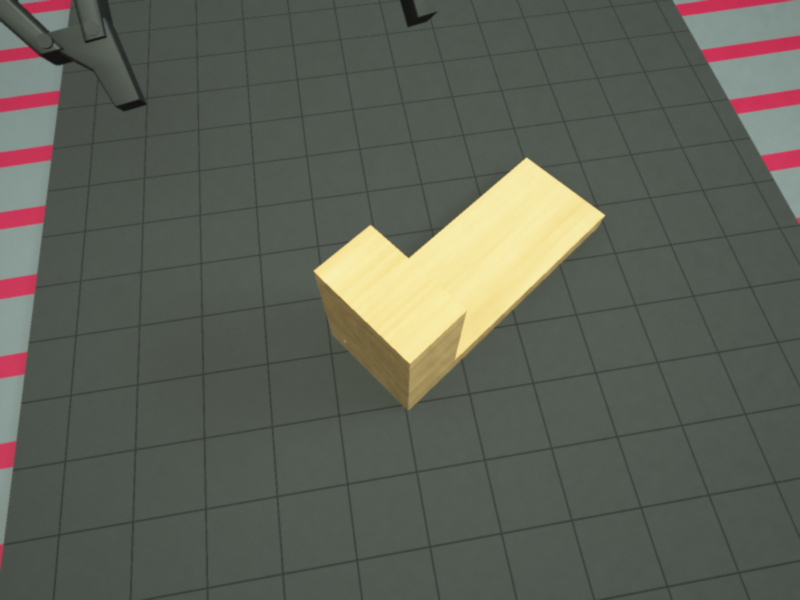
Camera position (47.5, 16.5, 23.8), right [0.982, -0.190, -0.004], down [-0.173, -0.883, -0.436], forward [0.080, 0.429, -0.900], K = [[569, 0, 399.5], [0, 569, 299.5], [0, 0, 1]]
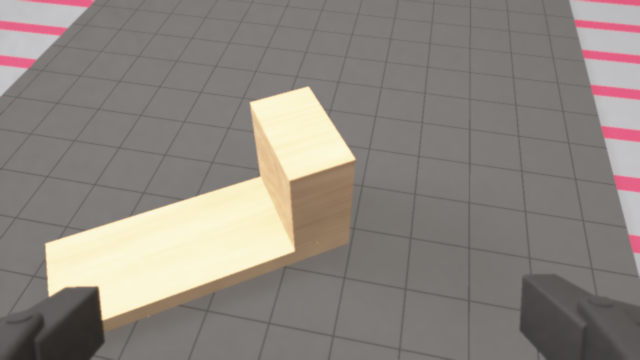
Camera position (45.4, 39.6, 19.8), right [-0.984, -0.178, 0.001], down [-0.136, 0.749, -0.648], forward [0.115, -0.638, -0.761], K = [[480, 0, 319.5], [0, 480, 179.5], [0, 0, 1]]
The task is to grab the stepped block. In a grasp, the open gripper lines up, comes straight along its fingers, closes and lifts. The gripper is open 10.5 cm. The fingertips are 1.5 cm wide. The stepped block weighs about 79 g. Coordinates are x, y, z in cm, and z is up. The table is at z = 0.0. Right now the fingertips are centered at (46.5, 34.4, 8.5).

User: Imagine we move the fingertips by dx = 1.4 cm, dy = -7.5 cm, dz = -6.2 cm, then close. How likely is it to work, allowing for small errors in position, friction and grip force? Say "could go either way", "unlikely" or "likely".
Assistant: likely
